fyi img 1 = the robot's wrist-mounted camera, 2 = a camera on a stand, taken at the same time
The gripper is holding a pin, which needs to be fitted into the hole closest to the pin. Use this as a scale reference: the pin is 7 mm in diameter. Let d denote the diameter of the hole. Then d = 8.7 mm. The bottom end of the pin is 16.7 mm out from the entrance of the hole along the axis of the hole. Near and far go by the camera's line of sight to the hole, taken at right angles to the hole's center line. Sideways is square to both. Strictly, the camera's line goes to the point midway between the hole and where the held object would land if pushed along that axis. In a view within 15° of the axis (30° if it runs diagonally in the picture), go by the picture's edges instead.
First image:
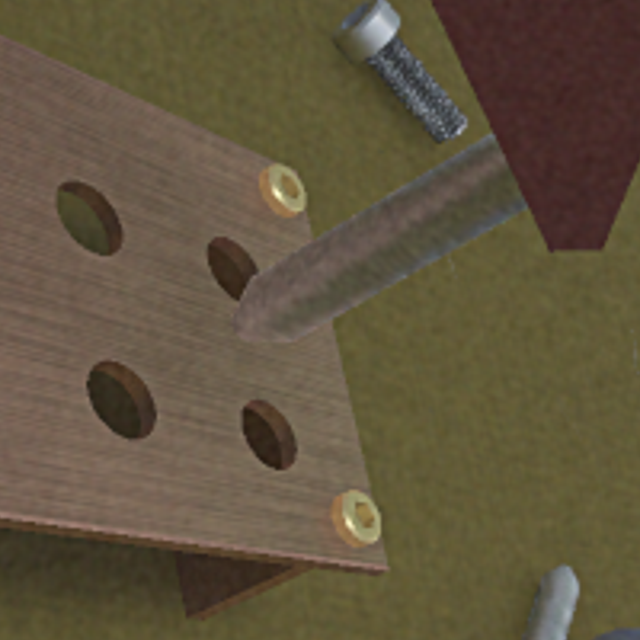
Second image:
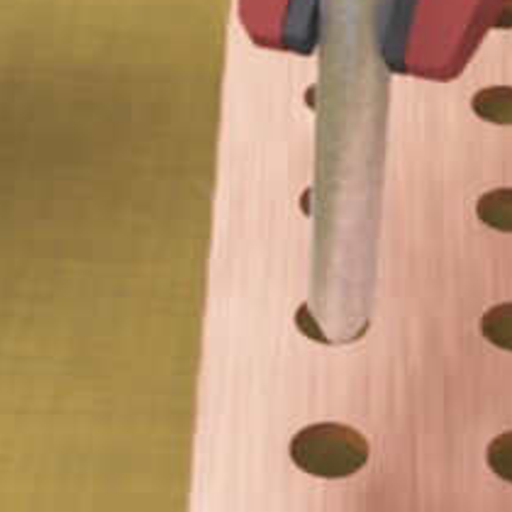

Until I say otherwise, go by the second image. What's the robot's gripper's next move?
It's lined up and straight, so slide it straight in.
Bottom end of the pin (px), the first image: (242, 326)
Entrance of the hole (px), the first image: (122, 400)
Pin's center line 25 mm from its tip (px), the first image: (446, 207)
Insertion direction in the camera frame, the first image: [-0.82, 0.37, 0.43]
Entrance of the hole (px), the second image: (329, 449)
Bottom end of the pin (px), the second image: (339, 333)
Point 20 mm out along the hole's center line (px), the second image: (336, 307)
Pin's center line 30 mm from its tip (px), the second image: (353, 92)
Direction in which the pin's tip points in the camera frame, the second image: [-0.05, 0.72, 0.69]
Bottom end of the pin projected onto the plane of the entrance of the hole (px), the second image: (333, 450)
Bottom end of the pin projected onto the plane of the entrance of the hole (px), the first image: (122, 396)
